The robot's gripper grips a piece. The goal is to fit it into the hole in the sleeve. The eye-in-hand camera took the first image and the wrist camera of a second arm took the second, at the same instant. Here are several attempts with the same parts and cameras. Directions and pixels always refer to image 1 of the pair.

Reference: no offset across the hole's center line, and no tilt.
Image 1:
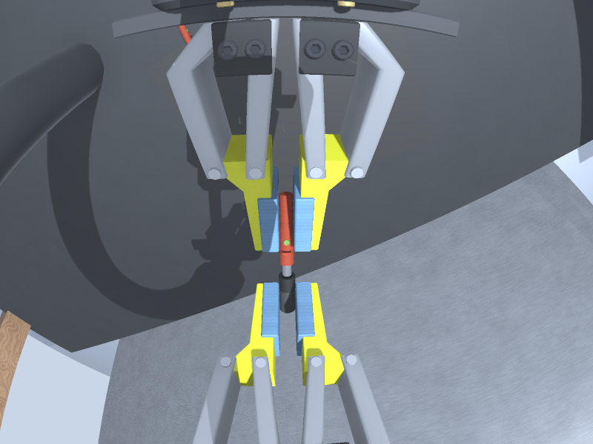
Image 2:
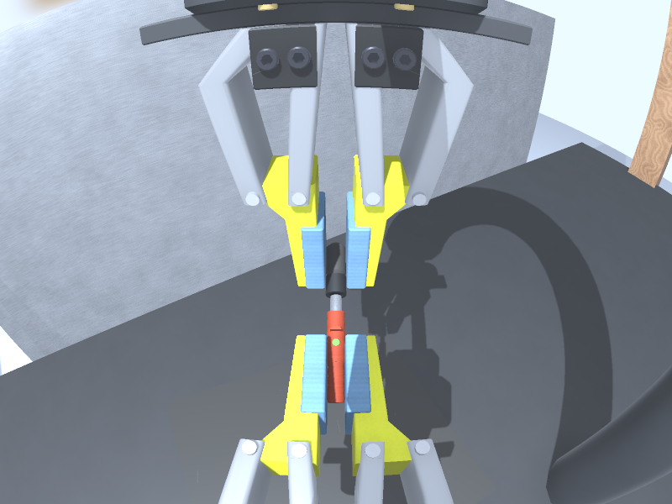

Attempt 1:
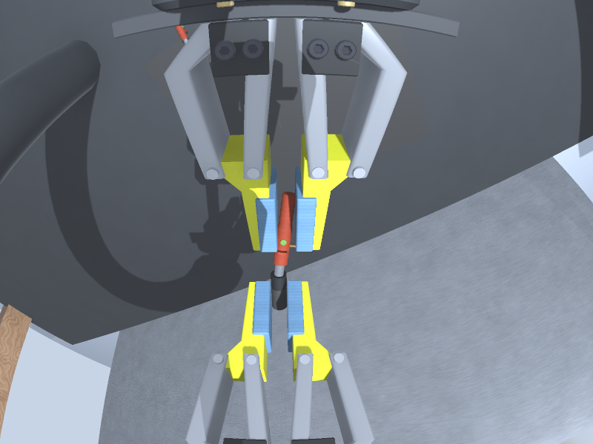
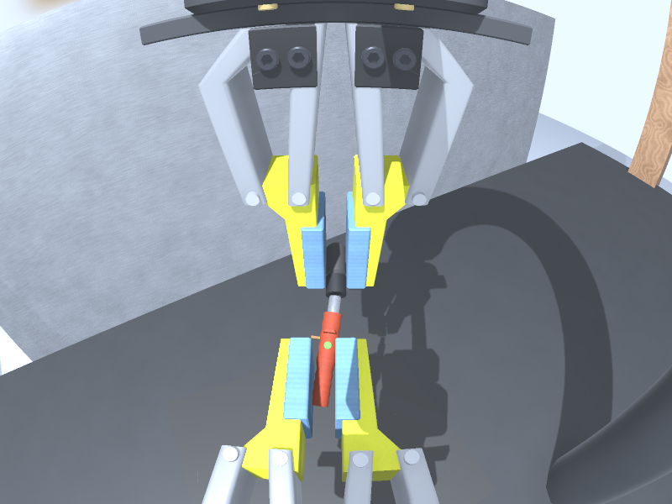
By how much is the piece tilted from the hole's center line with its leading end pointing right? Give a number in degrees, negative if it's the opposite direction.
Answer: -8
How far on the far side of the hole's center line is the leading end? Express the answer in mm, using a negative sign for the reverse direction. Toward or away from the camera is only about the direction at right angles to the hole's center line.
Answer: -4
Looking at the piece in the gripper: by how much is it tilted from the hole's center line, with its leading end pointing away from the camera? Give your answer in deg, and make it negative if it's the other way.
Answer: -3
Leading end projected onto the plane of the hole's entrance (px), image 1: [278, 278]

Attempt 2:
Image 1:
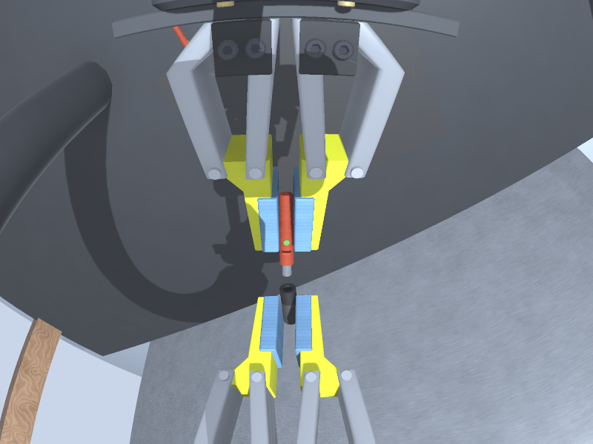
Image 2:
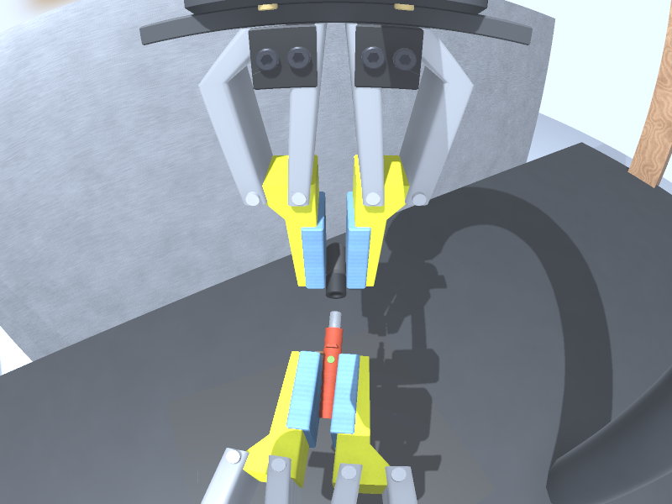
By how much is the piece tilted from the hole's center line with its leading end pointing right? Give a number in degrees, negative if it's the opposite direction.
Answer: -5
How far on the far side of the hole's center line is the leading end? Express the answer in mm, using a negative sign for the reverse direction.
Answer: 3
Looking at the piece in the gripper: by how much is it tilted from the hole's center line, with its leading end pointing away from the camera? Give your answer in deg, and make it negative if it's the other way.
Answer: 0
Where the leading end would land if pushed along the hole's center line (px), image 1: [288, 284]

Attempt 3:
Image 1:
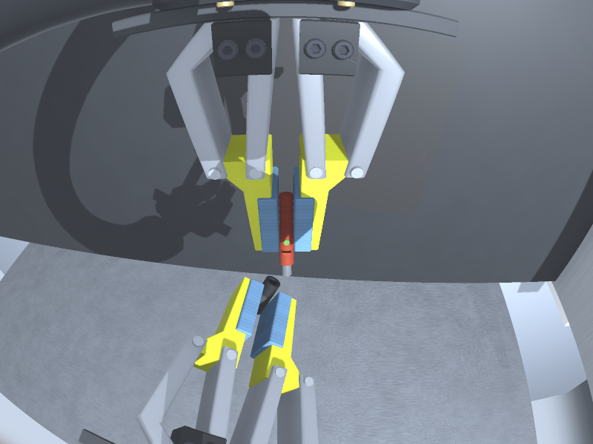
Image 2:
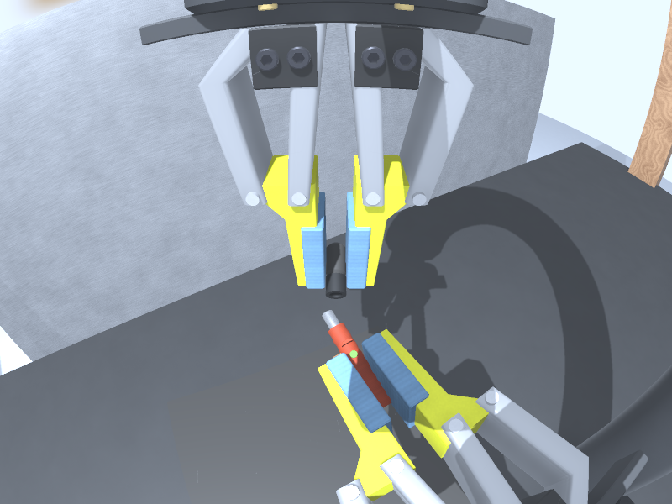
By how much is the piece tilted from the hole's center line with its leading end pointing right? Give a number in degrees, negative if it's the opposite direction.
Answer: 28
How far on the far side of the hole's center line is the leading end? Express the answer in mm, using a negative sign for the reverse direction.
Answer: -1
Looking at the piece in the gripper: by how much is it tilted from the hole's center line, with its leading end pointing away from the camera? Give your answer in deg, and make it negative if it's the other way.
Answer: 10
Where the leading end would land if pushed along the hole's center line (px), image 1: [279, 285]

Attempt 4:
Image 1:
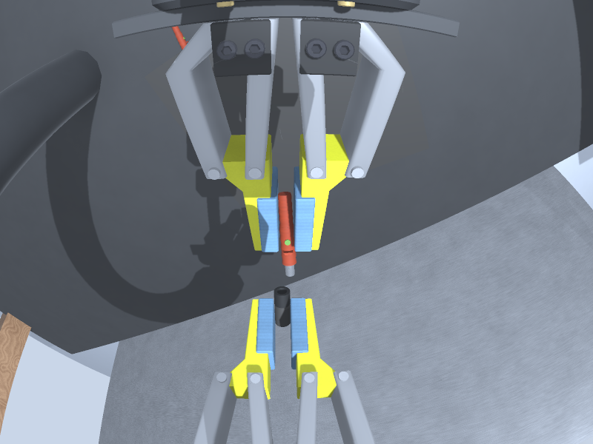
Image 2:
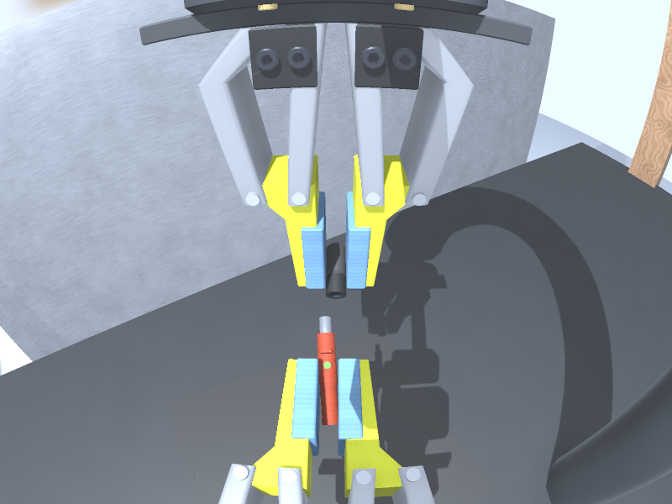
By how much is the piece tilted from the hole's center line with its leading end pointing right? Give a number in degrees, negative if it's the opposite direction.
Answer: 3
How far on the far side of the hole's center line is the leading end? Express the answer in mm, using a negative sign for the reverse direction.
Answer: 2
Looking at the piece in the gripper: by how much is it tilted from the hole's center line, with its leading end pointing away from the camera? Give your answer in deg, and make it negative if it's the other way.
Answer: 0
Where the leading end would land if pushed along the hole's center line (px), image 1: [290, 288]
